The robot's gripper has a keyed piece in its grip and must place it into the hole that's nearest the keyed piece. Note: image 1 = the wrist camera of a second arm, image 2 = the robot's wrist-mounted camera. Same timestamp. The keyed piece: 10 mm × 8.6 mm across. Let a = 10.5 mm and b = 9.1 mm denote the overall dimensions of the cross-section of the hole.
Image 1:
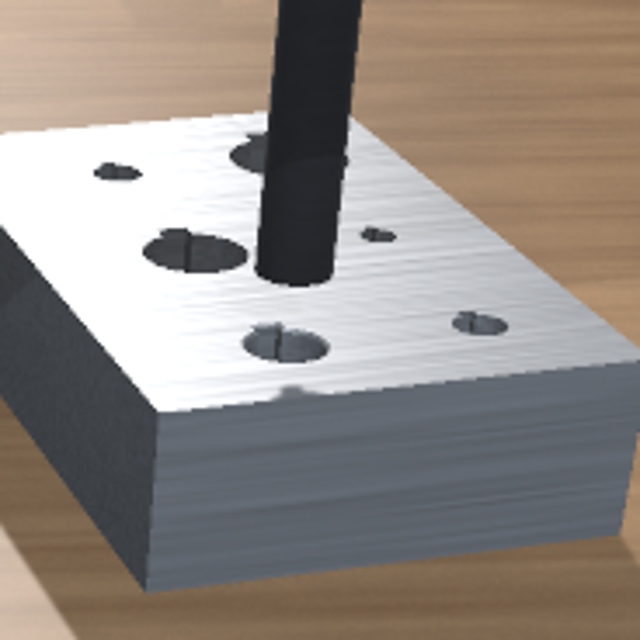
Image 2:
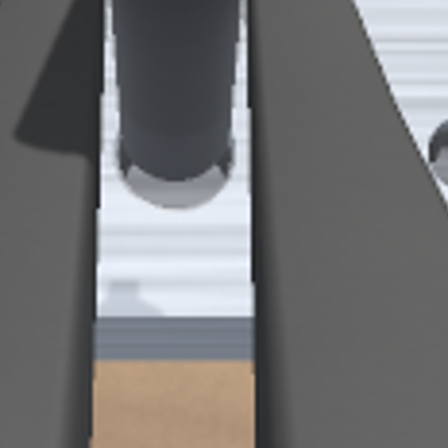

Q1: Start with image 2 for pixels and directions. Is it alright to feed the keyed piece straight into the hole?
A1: Yes. It's lined up and straight, so guide it straight in.
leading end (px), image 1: (293,271)
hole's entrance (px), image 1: (285,345)
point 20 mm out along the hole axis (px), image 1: (303,172)
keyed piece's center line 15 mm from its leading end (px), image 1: (306,138)
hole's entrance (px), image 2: (174,152)
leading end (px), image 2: (175,127)
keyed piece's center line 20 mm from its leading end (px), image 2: (175,59)
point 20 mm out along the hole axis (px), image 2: (175,89)
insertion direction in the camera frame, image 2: [-0.04, 0.31, 0.95]
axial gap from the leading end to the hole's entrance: 8.7 mm
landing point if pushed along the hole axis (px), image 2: (175,153)
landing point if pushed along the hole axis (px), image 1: (286,345)
